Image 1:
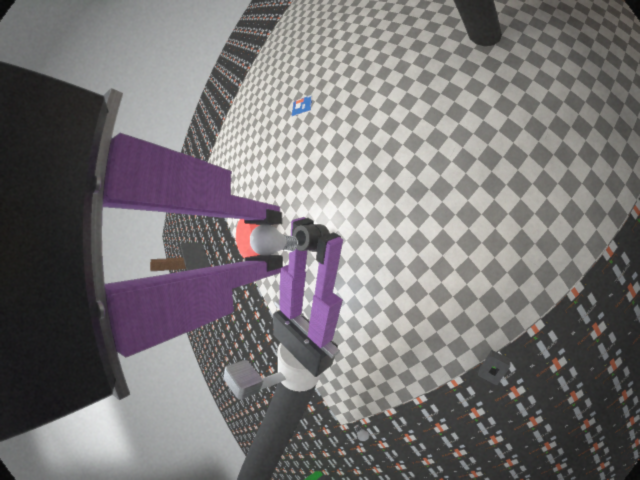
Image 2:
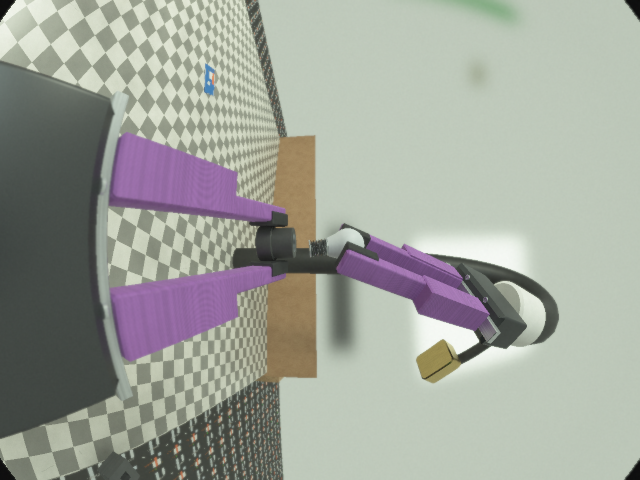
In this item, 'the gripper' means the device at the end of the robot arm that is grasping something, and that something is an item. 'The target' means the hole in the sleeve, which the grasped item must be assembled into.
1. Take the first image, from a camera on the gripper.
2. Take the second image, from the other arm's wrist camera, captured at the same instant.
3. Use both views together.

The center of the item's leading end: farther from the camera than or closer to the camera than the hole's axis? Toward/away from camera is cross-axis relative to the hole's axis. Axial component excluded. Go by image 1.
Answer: closer
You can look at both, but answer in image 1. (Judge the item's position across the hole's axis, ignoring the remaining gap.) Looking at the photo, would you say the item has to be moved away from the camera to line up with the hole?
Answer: Yes
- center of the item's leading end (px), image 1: [293, 243]
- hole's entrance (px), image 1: [300, 238]
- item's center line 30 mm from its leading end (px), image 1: [260, 239]
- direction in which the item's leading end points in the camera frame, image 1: [0.68, 0.12, 0.73]
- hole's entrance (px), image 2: [294, 242]
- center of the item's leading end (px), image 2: [309, 248]
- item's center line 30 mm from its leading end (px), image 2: [353, 244]
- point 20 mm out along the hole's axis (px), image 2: [324, 241]
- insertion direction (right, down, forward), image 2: [-1.00, 0.04, 0.04]
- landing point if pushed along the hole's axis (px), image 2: [293, 249]
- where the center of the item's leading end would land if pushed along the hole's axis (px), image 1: [302, 243]
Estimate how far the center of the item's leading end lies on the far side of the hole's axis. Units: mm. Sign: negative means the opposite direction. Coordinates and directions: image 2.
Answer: -2.8
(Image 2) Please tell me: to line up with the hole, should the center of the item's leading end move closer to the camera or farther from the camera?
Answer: farther
